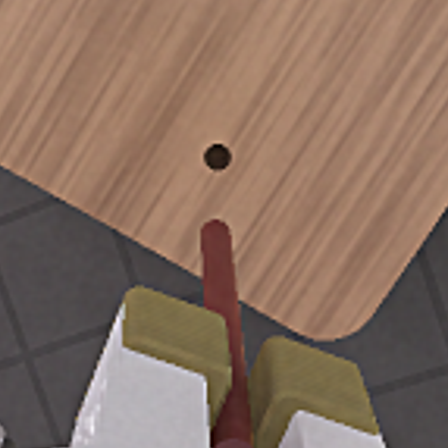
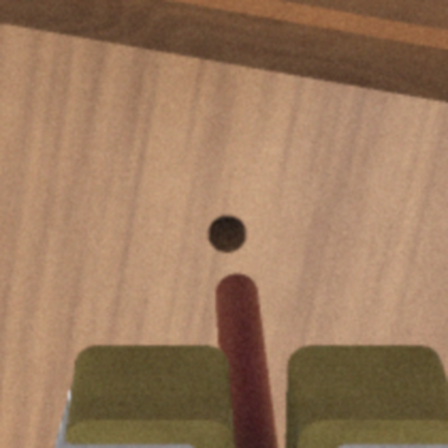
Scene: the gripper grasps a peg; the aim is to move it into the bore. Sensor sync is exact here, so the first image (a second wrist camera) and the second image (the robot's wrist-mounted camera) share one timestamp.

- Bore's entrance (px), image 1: (217, 157)
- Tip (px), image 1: (215, 233)
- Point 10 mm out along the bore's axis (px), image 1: (220, 173)
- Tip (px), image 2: (236, 294)
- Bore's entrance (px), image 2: (227, 234)
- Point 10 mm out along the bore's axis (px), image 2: (229, 262)
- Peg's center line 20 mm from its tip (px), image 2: (243, 364)
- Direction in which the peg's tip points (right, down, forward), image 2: [0.00, -0.39, 0.92]
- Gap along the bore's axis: 30.6 mm
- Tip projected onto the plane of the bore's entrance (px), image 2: (228, 202)
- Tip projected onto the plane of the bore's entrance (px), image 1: (208, 177)
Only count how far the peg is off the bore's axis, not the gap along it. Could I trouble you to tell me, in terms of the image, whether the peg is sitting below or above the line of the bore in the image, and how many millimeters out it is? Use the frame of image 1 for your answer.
Below, 3.4 mm
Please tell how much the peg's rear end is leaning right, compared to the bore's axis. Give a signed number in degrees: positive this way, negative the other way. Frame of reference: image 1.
-1
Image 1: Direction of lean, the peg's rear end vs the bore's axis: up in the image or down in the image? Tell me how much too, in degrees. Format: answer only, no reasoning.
1° down
